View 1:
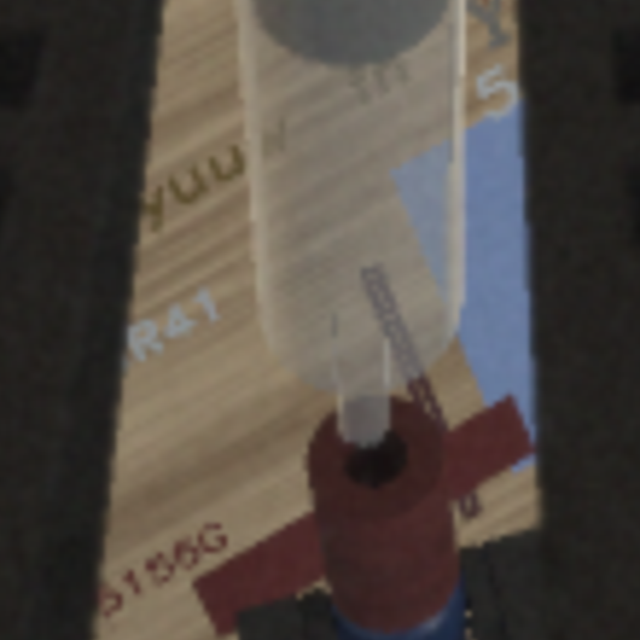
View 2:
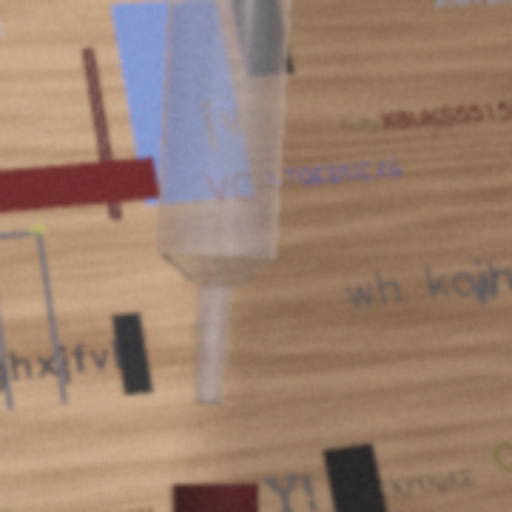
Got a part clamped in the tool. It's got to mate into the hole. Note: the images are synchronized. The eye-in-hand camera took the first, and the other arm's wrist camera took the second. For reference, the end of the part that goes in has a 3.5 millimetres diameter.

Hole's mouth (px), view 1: (375, 456)
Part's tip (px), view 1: (363, 424)
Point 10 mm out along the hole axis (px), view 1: (359, 359)
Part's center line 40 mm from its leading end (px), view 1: (351, 36)
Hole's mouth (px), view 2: (215, 483)
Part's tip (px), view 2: (208, 402)
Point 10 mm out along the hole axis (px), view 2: (215, 384)
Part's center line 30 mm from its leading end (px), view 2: (224, 93)
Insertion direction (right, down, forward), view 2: [0.00, 1.00, -0.04]
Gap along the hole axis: 8.1 mm
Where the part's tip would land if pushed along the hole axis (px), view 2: (207, 484)
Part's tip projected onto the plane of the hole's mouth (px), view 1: (375, 502)
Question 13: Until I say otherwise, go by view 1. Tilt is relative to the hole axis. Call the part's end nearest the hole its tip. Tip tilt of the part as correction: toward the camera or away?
As correction, the tip should be tilted 7° toward the camera.
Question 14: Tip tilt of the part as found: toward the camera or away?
As found, the tip is tilted 7° away from the camera.
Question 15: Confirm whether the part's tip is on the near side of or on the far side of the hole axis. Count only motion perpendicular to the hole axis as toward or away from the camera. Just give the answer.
Near side
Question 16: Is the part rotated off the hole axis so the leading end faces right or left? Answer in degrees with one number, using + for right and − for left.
-4
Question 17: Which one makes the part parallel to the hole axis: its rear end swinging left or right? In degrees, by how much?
Left, 4°
